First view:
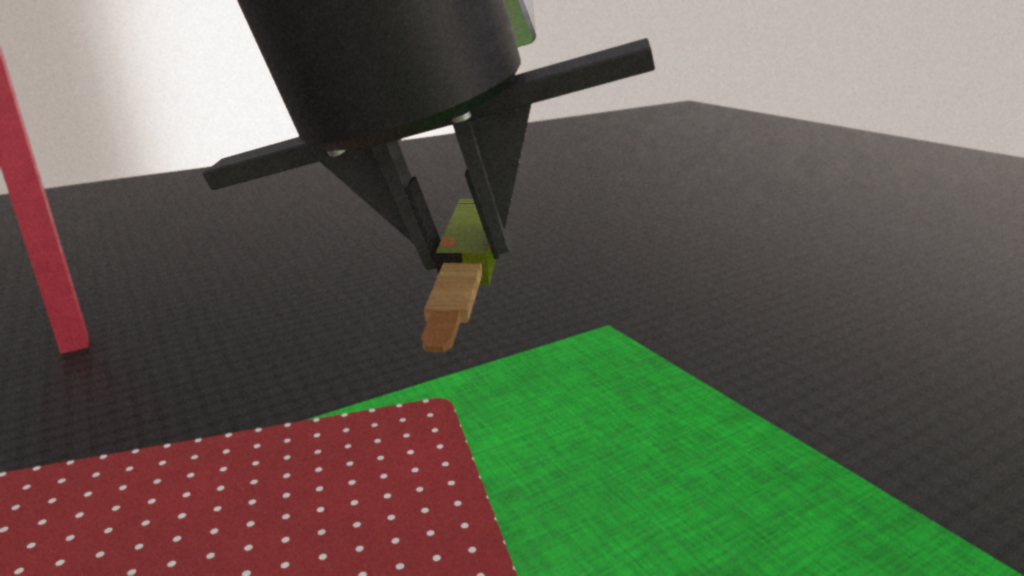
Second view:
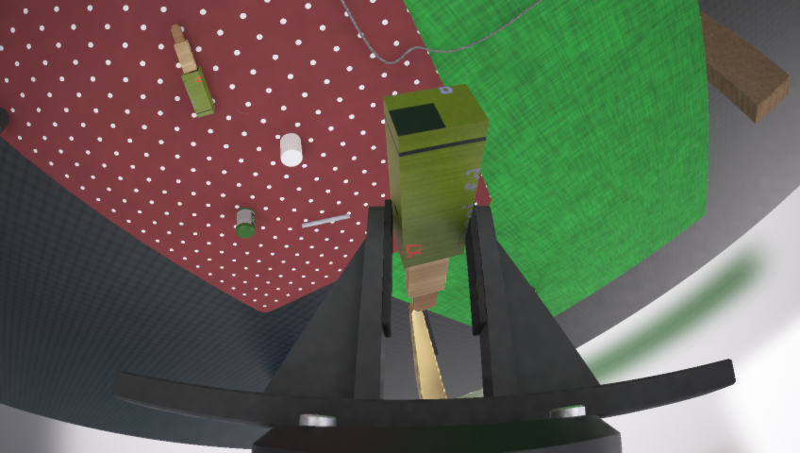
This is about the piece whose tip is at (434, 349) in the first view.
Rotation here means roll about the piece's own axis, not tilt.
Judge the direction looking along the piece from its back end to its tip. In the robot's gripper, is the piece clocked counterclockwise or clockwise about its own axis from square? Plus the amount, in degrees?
15° counterclockwise
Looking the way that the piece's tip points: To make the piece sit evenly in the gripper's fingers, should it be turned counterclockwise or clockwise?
clockwise
